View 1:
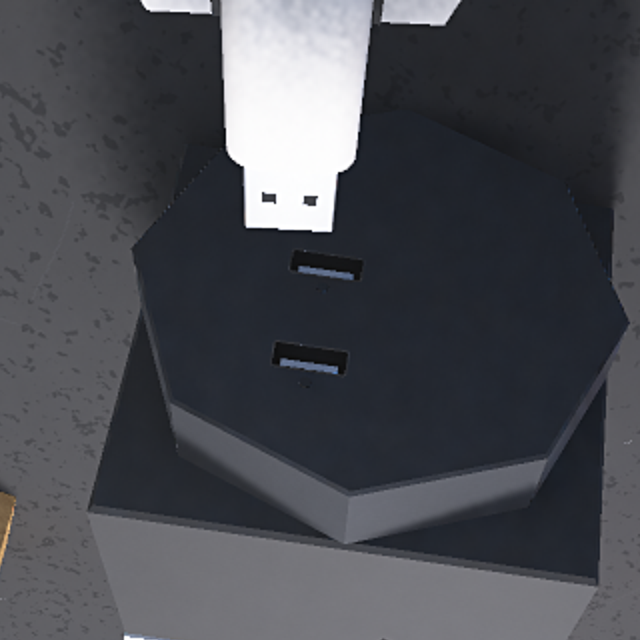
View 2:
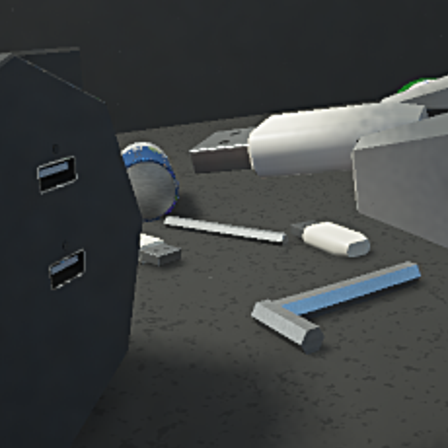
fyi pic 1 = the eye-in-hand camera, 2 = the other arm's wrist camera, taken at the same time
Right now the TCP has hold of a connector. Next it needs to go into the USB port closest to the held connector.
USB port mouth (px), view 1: (310, 358)
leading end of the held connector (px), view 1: (288, 216)
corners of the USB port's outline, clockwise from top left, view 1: (275, 341), (348, 352), (344, 375), (271, 364)
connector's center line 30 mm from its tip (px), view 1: (296, 14)
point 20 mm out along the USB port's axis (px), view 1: (313, 265)
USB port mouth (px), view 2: (57, 174)
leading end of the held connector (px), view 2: (205, 152)
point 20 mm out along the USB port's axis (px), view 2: (142, 176)
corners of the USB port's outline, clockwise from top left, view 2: (38, 168), (73, 157), (75, 179), (40, 192)
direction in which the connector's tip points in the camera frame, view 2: [-0.85, 0.07, 0.53]
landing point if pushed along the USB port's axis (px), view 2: (64, 151)
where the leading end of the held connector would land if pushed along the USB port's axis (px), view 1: (287, 375)
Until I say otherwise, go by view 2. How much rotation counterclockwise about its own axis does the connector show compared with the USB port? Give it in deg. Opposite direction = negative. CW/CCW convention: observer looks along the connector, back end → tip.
8.2
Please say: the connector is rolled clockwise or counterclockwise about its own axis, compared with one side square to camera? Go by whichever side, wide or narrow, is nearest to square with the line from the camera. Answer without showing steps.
counterclockwise
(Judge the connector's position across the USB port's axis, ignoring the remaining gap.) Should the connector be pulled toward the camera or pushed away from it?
pulled
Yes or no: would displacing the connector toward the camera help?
Yes
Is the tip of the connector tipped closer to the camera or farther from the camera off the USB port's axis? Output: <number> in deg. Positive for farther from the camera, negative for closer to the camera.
3.5
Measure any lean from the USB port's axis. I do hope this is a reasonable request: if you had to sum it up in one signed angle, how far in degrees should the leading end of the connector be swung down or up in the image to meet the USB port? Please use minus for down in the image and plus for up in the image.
+6.1°
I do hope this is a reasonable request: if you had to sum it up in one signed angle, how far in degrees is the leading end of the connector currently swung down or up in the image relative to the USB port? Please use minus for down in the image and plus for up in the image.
-6.1°
